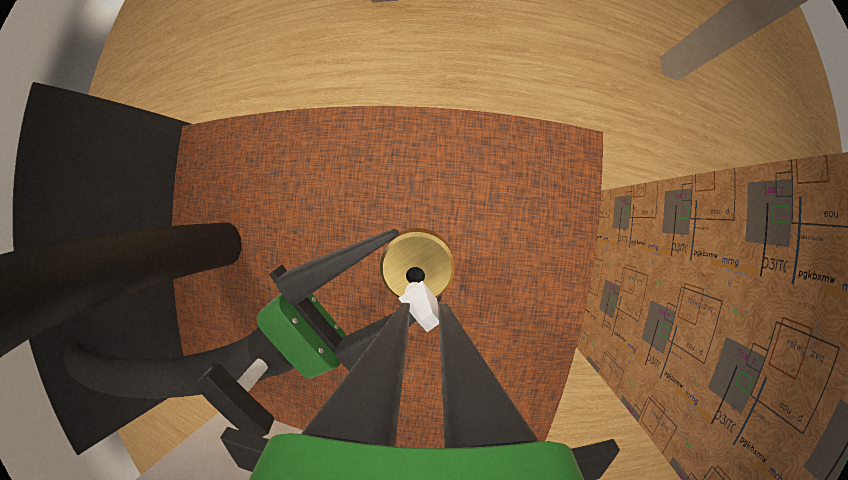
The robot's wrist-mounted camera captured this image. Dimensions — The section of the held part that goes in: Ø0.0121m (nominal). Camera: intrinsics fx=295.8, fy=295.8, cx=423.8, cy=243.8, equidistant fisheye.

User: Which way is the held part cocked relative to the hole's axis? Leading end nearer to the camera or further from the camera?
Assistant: Nearer
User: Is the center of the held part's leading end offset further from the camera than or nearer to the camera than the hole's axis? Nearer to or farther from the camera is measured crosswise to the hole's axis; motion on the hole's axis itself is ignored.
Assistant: Further
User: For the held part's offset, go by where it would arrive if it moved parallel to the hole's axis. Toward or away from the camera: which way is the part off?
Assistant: Away from the camera
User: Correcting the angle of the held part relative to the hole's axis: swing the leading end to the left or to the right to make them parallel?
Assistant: Right
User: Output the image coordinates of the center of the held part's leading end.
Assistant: [413, 289]
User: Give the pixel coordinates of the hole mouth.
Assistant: [415, 275]
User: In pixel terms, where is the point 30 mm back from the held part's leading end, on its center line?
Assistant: [425, 314]
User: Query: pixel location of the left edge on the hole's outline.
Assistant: [406, 274]
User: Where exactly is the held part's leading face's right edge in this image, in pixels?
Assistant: [422, 289]
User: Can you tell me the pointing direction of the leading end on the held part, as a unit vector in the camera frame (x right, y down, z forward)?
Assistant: [-0.26, -0.34, 0.90]
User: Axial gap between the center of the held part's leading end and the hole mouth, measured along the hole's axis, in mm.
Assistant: 12 mm
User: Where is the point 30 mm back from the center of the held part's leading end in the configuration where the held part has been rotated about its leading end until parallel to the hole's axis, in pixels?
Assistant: [411, 310]
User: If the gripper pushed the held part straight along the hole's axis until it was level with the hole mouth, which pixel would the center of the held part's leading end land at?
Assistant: [414, 283]
